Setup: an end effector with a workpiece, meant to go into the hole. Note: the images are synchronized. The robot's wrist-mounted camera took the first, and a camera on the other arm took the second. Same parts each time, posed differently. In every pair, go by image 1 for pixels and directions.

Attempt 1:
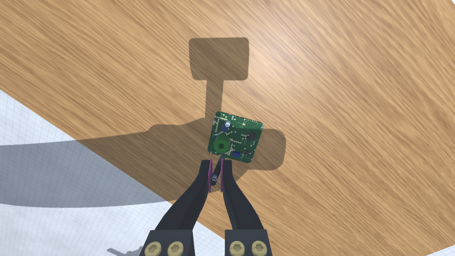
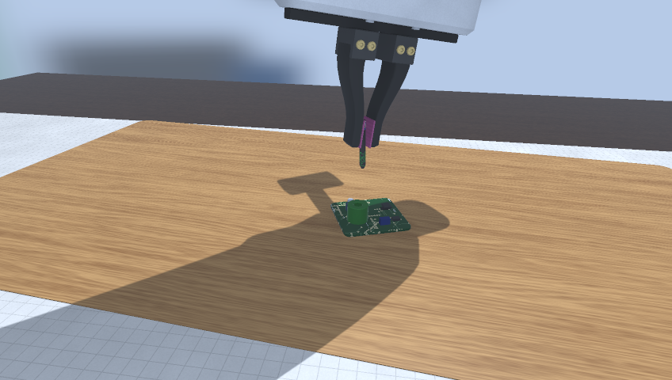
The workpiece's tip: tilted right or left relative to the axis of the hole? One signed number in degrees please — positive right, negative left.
4

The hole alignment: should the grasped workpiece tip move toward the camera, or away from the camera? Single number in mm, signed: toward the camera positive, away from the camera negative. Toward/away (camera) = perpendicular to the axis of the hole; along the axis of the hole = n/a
-8.2

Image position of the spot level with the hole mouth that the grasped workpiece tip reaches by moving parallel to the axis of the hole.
(227, 140)

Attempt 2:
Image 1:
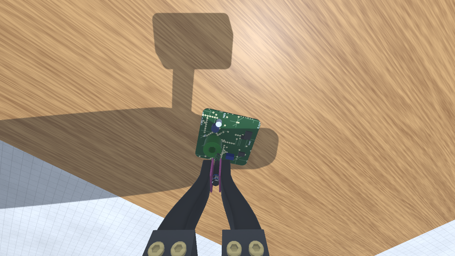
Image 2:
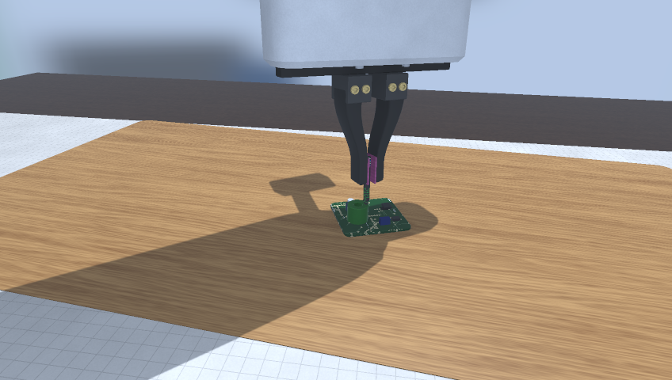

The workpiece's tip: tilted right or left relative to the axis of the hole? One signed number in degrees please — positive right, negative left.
0

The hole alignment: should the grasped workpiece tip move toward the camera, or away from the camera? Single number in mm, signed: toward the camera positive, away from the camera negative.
2.7

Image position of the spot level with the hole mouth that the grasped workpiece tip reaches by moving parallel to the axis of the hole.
(218, 153)

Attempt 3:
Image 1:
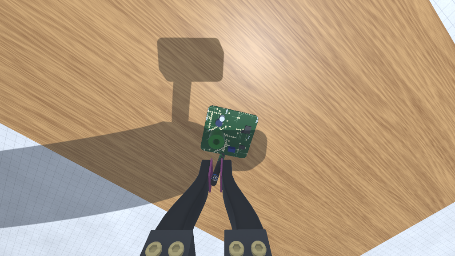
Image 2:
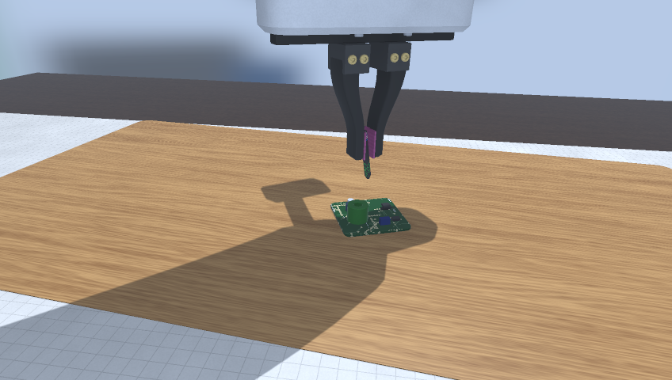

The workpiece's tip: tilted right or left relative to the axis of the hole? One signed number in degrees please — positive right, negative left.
9

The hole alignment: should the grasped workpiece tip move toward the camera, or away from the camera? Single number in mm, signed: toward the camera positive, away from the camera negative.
0.5

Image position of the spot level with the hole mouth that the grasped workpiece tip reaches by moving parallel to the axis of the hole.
(223, 143)

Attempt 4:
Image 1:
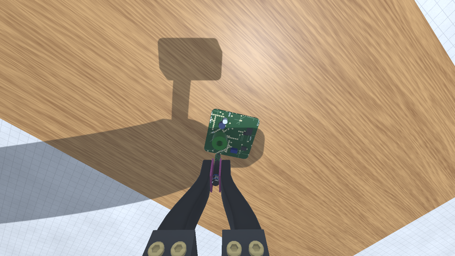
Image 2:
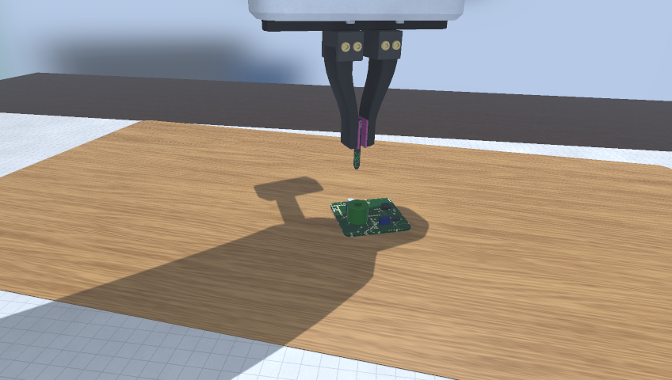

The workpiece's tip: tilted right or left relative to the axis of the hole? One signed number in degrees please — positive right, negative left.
0

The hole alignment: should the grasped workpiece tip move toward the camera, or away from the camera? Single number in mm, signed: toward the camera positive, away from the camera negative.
-4.2

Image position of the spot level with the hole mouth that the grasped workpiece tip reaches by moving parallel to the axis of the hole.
(219, 140)
